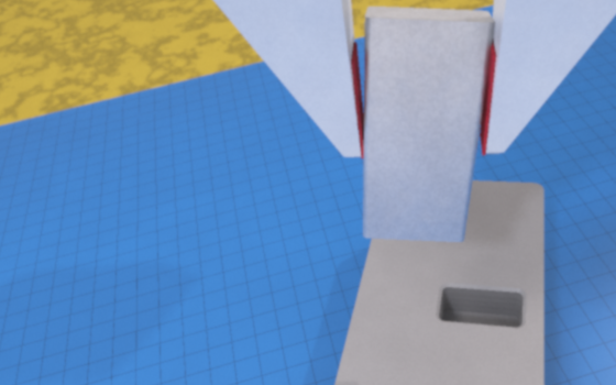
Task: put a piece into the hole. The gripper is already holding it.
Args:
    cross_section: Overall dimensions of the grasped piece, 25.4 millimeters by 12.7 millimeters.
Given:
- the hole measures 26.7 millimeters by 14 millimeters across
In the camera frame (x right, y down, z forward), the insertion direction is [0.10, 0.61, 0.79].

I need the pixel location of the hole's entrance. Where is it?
(481, 304)

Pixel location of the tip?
(413, 227)

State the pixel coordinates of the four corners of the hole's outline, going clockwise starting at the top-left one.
(442, 284), (523, 291), (522, 326), (438, 318)

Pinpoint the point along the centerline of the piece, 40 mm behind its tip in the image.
(425, 64)

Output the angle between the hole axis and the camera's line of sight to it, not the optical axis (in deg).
36 degrees

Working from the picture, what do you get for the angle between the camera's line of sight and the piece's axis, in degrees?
60 degrees

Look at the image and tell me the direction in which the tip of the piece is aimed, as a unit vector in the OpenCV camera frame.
[-0.03, 0.80, 0.60]

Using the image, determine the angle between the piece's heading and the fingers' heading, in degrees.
15 degrees

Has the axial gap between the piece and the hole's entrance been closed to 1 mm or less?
no

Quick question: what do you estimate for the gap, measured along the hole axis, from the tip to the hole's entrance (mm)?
45.1 mm

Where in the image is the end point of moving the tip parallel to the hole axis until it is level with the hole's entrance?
(421, 324)

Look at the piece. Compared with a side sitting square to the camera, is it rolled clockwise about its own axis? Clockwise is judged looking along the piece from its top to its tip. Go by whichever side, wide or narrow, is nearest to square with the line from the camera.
no

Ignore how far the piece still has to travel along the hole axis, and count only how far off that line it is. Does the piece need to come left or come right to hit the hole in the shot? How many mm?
Right, 19.3 mm

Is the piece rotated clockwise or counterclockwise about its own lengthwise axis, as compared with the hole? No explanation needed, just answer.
counterclockwise

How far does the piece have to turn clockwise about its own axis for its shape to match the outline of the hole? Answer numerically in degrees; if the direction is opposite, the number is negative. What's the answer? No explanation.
9

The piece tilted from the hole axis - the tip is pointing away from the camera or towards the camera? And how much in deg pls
towards, 16 degrees

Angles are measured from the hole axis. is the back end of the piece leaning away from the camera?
yes

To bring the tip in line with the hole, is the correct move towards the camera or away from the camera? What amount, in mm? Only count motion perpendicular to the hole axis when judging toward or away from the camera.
away, 7.8 mm

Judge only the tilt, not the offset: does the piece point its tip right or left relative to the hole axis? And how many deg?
left, 6 degrees

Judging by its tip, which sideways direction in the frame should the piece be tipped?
Right

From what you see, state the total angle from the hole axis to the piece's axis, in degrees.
17 degrees
